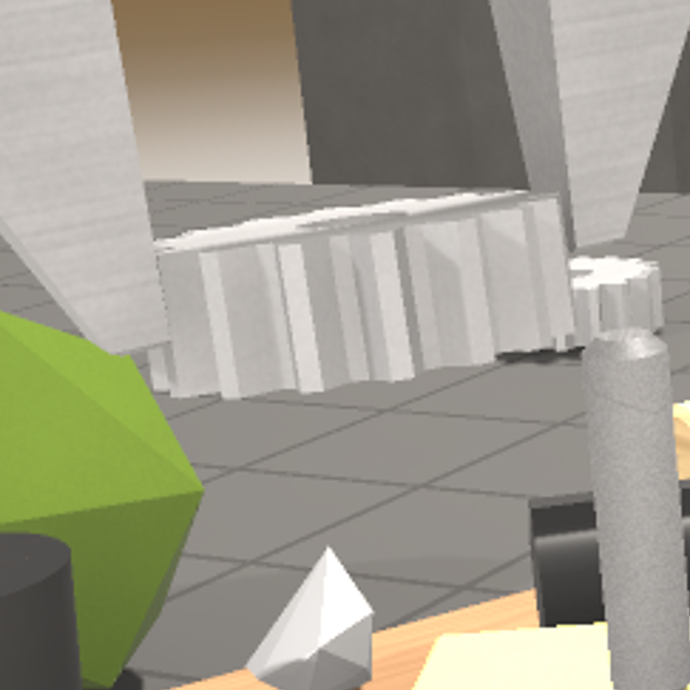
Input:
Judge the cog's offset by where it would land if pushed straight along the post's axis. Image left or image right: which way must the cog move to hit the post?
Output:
Image right

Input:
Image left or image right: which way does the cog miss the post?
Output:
Image left

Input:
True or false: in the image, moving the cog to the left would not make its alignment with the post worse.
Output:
False

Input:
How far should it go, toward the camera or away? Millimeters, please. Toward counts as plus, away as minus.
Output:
-17 mm

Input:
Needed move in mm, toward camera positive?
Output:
-17 mm

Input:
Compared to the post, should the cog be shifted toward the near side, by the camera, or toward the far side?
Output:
Toward the far side, 17 mm.

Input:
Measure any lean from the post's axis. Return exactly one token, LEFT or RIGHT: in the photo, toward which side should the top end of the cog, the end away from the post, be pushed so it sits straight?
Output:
RIGHT

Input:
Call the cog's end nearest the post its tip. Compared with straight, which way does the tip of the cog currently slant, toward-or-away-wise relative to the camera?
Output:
Toward the camera

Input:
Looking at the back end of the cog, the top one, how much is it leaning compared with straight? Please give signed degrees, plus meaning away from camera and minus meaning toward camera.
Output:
+4°

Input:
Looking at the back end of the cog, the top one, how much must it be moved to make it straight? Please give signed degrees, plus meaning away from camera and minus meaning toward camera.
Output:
-4°
